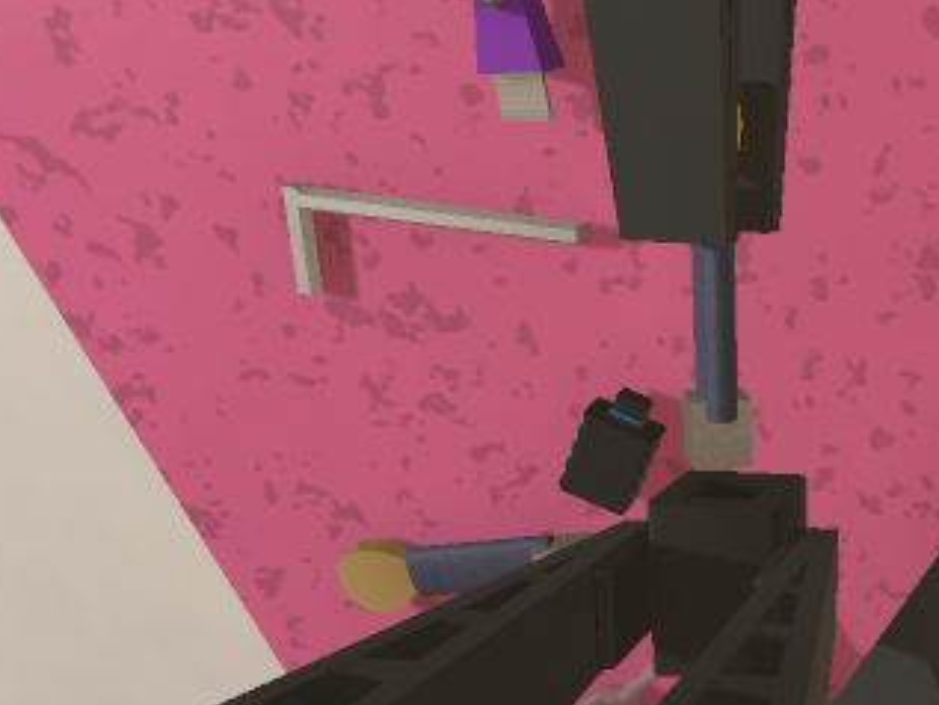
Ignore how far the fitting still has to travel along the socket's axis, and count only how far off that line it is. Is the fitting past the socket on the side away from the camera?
Yes
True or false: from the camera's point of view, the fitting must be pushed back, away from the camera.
False
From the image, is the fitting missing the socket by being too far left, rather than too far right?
Yes
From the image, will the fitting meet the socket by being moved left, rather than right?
No
